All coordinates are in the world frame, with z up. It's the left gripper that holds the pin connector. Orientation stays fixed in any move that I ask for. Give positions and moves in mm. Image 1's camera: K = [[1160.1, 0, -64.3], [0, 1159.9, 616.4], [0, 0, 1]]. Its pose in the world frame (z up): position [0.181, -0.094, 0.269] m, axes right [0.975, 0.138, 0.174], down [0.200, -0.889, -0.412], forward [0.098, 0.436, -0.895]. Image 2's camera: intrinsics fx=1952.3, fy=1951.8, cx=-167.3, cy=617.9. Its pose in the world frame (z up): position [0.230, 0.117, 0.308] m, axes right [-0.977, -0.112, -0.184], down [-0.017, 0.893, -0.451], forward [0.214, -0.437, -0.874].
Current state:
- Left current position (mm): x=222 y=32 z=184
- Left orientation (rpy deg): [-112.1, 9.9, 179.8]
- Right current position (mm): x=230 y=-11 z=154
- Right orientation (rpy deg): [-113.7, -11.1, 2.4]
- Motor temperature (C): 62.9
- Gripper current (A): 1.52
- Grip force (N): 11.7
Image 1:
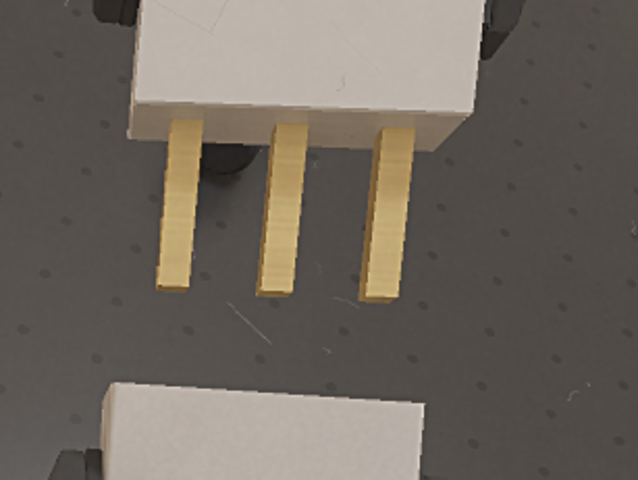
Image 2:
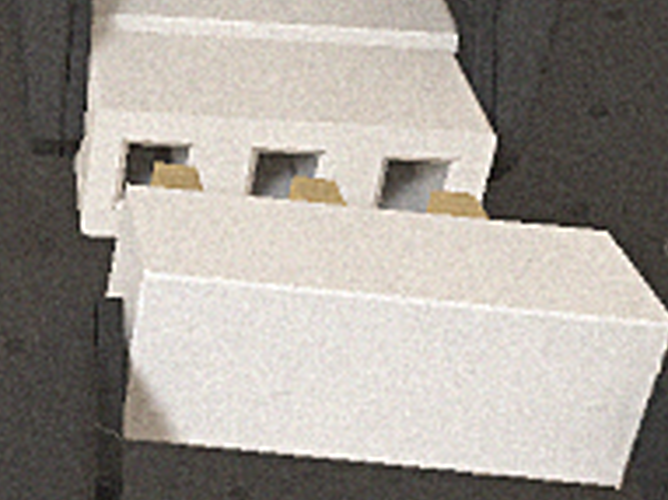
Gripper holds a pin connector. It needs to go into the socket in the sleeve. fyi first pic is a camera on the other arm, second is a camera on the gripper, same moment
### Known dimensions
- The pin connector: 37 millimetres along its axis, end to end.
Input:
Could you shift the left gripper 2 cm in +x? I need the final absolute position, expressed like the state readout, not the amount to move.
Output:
x=242 y=32 z=184
